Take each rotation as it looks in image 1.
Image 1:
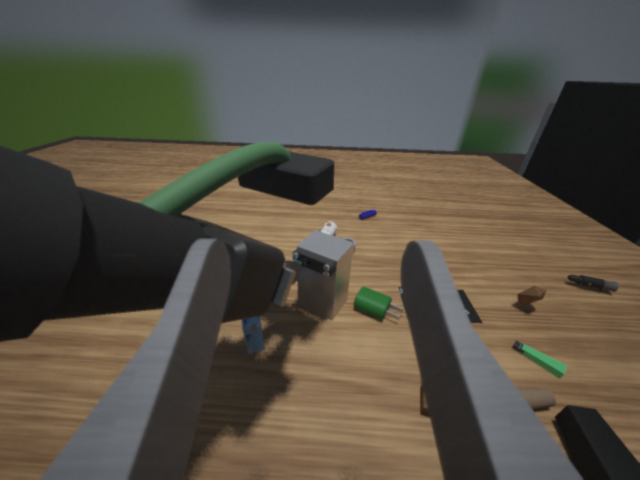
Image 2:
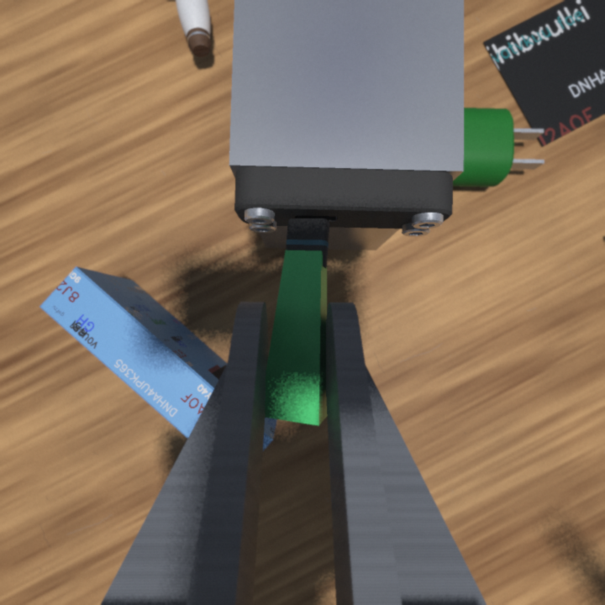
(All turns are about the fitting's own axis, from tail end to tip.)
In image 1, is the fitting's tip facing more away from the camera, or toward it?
away
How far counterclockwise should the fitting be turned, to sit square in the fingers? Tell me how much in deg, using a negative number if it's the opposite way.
-16
